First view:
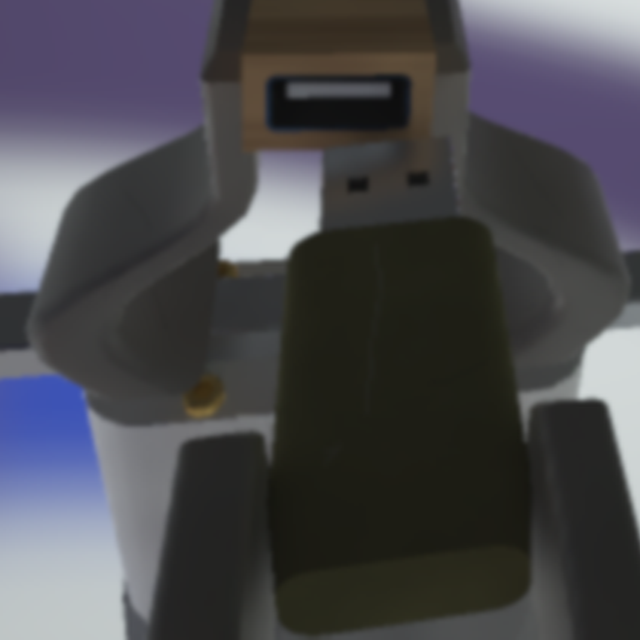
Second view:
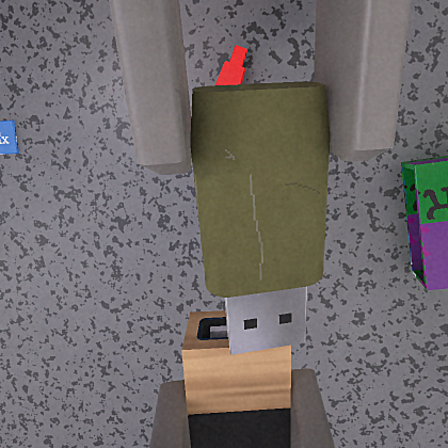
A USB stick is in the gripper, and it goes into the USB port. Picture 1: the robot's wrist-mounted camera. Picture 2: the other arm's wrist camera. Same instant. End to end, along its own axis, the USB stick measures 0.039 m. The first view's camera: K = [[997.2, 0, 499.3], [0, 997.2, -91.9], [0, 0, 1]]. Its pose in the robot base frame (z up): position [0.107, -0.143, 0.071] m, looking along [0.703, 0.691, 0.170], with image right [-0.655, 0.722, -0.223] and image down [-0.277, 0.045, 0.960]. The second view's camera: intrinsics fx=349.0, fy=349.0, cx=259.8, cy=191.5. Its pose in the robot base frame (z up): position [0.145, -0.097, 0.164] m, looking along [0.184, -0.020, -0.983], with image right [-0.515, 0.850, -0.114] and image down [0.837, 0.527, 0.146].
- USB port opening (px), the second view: (237, 326)

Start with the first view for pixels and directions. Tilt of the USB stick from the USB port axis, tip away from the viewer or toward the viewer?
toward

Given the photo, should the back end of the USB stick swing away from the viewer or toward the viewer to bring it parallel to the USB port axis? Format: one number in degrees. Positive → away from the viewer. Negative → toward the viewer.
-7
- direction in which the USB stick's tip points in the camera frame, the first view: [-0.13, -0.44, 0.89]

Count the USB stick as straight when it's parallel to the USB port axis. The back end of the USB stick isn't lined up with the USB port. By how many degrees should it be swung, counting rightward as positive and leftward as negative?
+2°

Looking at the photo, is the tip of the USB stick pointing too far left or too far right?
It's pointing too far right.

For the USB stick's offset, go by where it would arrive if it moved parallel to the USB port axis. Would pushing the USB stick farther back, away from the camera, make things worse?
Yes

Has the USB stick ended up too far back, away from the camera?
Yes

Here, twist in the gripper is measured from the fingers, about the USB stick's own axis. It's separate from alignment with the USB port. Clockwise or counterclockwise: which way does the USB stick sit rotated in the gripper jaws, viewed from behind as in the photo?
Counterclockwise

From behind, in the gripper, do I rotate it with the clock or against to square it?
with
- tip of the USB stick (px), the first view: (388, 158)

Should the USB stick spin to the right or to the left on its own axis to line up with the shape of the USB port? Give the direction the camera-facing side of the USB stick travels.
right

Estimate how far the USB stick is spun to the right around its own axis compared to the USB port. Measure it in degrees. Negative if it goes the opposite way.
-7
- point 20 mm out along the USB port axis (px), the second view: (232, 219)
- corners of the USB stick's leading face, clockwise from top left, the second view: (227, 334), (298, 323), (306, 343), (230, 356)
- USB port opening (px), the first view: (339, 102)
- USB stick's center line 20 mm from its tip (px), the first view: (395, 331)
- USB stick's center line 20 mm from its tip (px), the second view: (262, 229)
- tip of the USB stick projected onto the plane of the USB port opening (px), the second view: (266, 346)
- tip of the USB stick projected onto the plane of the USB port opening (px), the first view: (387, 150)
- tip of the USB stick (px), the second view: (266, 338)

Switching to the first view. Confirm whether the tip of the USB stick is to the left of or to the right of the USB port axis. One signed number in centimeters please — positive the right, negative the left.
+0.4

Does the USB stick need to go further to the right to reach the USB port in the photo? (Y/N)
N
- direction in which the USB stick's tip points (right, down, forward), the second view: [0.03, 0.92, 0.39]

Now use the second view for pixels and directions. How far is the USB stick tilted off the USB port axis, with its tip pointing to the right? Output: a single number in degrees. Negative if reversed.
+1

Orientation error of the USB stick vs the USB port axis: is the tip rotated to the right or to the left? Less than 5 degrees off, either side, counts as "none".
none
